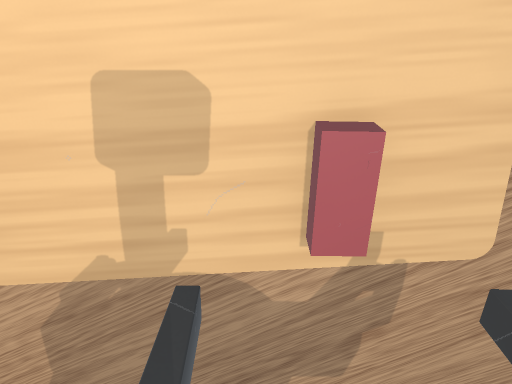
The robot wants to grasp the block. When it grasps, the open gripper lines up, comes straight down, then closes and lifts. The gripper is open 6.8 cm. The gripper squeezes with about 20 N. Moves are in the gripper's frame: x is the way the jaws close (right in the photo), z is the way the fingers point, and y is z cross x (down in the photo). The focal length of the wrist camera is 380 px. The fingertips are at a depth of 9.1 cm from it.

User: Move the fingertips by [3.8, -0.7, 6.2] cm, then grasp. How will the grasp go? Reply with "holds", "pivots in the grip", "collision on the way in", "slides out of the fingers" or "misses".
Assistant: collision on the way in
